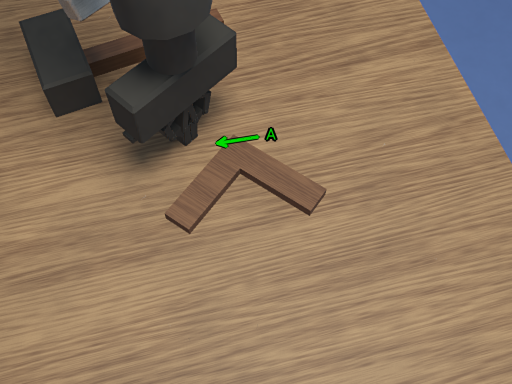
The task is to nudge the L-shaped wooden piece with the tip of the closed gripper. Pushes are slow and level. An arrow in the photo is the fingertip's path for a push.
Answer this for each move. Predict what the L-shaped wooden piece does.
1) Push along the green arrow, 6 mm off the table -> It slides, and turns counterclockwise by about 20° (seen from above).
